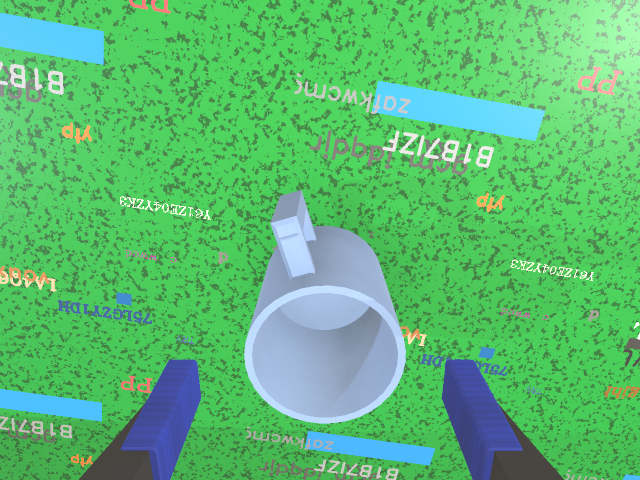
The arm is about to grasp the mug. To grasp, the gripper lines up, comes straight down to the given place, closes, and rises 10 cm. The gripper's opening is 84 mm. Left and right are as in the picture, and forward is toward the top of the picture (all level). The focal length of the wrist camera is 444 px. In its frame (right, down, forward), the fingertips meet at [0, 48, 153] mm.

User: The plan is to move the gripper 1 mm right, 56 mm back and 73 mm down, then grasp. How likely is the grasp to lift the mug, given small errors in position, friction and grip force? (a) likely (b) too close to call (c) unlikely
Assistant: c

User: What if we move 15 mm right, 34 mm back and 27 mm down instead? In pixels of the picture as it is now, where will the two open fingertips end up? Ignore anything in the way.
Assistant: [259, 406] and [455, 407]

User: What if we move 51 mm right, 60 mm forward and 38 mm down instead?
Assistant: [345, 184] and [567, 184]
